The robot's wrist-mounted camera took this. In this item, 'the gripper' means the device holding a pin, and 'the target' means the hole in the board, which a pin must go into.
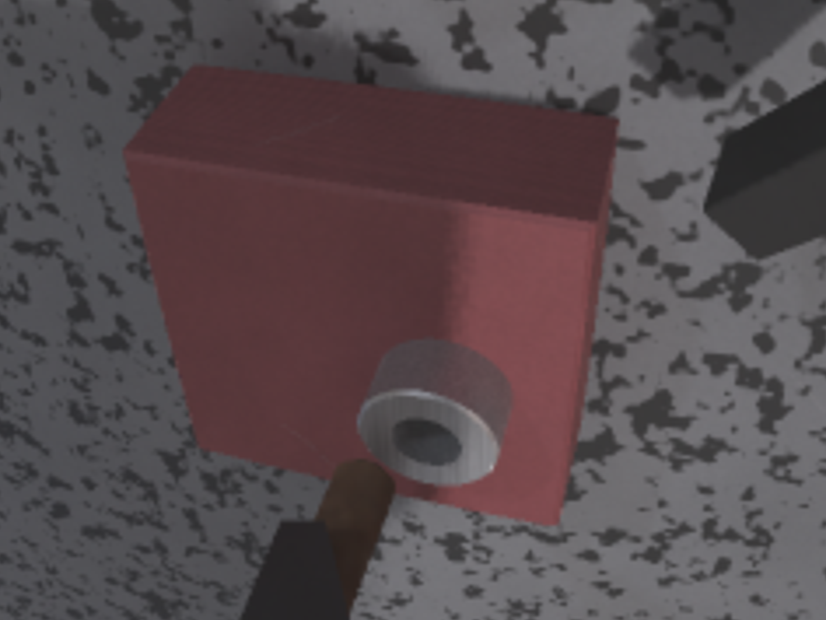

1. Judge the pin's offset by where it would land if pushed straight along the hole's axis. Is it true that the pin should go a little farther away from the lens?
No
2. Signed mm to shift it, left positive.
-4.8 mm
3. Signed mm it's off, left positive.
4.8 mm
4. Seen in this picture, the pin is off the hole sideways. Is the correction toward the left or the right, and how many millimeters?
Toward the right, 4.8 mm
